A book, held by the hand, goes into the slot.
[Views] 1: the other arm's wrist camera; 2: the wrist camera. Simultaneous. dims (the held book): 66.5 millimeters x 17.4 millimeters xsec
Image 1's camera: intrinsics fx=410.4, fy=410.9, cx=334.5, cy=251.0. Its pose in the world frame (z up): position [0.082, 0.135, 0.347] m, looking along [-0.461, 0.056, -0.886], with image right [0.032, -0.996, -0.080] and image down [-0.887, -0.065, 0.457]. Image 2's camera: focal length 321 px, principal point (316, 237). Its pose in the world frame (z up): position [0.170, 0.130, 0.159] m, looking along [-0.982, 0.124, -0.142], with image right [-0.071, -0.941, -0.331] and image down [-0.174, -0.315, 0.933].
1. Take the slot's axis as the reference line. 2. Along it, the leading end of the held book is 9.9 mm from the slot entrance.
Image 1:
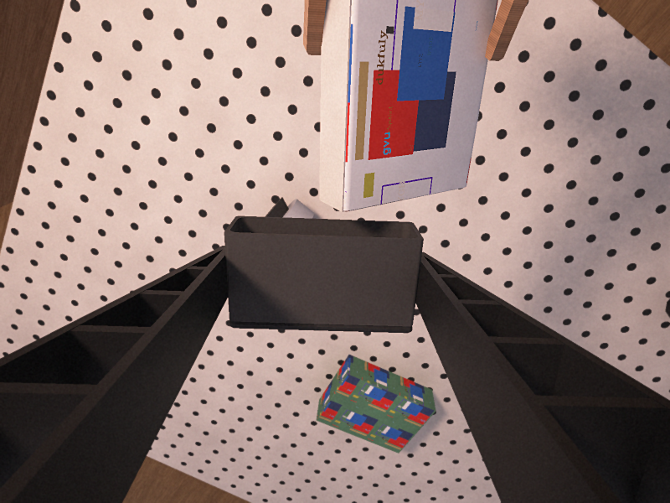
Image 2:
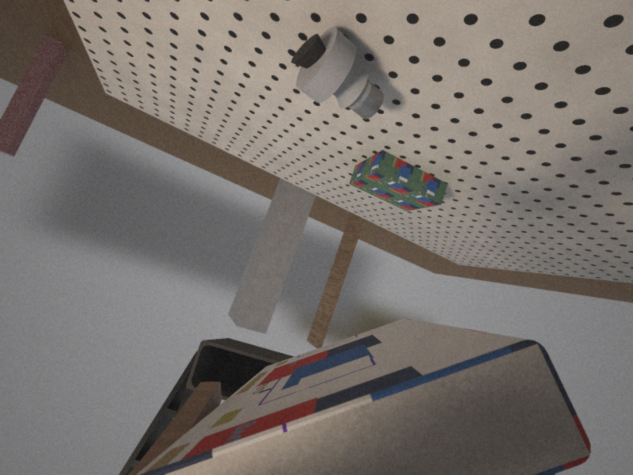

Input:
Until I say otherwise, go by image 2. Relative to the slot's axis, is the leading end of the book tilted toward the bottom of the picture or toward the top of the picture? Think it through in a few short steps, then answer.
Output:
Leading end at (342, 362)
50 mm back along its center line: (344, 394)
If it were straight, that would be at (350, 381)
The difference has a component of 13.1 px toward the bottom of the picture
At about 4.03 px/mm, that's 13.1 / 4.03 = 3.3 mm
Its tail end leans asin(3.3 / 50) = 4° that way, so its leading end points toward the top of the picture
=> up
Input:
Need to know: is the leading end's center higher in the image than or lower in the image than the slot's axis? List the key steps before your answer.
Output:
Leading end at (342, 362), slot at (267, 384)
Gap along the axis ≈ 9.9 mm
Pushed straight in, it lands at (341, 360)
Its miss has a component of 24.8 px toward the top of the picture
Scale that way ≈ 2.4 px/mm
Offset = 24.8 / 2.4 = 10.3 mm
=> higher
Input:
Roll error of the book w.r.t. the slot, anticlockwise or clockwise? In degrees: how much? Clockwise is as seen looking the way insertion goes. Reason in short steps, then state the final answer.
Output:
Across its leading end, its midline runs from (268, 388) to (416, 336)
Matched to the slot, that would run from (267, 341) to (420, 384)
So it's rolled about 33° anticlockwise
=> 33 deg anticlockwise
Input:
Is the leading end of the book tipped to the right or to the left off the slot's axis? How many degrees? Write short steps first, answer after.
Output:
Leading end at (342, 362)
50 mm back along its center line: (344, 394)
If it were straight, that would be at (350, 381)
The difference has a component of 5.7 px to the left
At about 3.71 px/mm, that's 5.7 / 3.71 = 1.5 mm
Its tail end leans asin(1.5 / 50) = 2° that way, so its leading end points to the right
=> 2 deg right
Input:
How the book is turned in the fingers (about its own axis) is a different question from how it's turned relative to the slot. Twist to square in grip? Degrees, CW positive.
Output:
+19°
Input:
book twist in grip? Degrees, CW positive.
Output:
-19°
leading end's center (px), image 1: (398, 192)
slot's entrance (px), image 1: (324, 227)
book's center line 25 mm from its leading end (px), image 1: (404, 129)
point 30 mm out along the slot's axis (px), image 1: (327, 145)
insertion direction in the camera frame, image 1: [-0.04, 0.93, 0.36]
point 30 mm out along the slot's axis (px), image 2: (251, 399)
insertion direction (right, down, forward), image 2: [0.03, 0.27, 0.96]
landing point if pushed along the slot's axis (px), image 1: (395, 216)
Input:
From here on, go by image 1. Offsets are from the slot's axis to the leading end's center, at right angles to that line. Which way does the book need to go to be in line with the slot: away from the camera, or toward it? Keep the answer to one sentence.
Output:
It needs to go toward the camera.
